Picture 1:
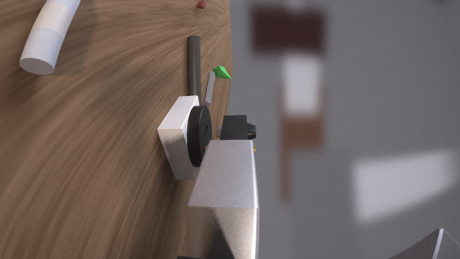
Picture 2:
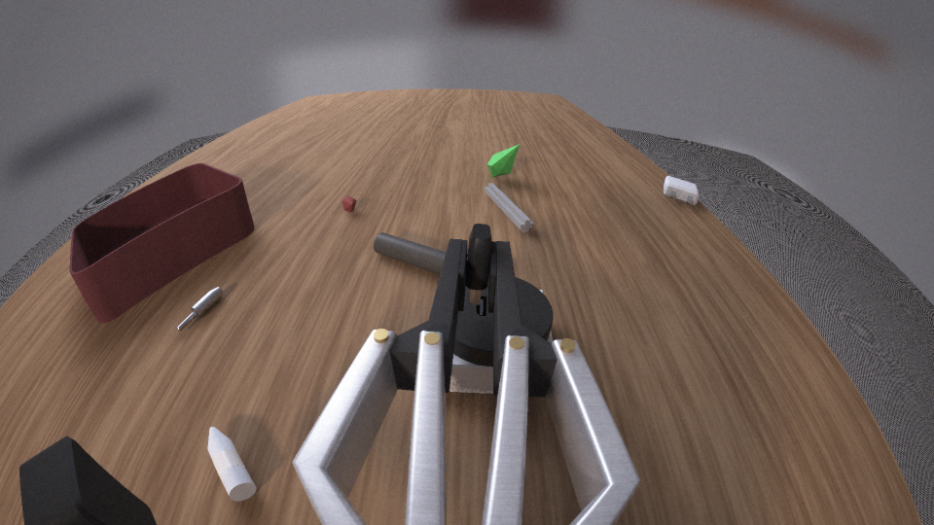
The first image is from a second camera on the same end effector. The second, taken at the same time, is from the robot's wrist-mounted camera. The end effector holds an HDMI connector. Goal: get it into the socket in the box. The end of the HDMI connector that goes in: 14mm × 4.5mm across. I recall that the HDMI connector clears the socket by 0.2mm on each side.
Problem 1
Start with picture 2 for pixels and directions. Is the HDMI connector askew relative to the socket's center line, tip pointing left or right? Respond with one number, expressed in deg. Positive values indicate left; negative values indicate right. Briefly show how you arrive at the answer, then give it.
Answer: Tip at (475, 294)
30 mm back along its center line: (480, 237)
If it were straight, that would be at (477, 237)
The difference has a component of 3.1 px right
At about 2.49 px/mm, that's 3.1 / 2.49 = 1.2 mm
Its rear end leans asin(1.2 / 30) = 2° that way, so its tip points left
Answer: 2

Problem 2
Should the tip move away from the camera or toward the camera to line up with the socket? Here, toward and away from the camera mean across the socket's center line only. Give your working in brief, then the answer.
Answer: Picture 2: tip at (475, 294), socket at (481, 305)
Picture 1: tip at (217, 130), socket at (206, 130)
Let g be the gap along the axis, d the offset away from picture 2's camera, and s the offset to the right in picture 2
s ≈ -3.3 mm
In picture 2 it looks 4.7 mm out along the axis: 0.75 g + 0.66 d + 0.01 s = 4.7
In picture 1 it looks 9.8 mm out along the axis: 0.98 g + 0.17 d + 0.12 s = 9.8
Solving: g = 11.4 mm, d = -5.8 mm
Answer: away
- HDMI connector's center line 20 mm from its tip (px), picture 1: (240, 131)
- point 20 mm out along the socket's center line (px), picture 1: (227, 130)
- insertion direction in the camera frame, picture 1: [-1.00, 0.01, 0.07]
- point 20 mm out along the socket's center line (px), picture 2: (483, 272)
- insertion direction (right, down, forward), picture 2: [-0.02, 0.81, 0.59]
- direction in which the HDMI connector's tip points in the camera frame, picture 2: [-0.06, 0.81, 0.59]
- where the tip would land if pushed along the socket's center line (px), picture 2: (474, 313)
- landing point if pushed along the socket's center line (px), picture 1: (204, 131)

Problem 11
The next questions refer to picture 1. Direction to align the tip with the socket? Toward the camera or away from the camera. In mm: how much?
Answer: 6.7 mm away

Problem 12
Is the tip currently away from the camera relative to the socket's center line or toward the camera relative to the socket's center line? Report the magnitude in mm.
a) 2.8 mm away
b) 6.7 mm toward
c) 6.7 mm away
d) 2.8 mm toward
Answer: b
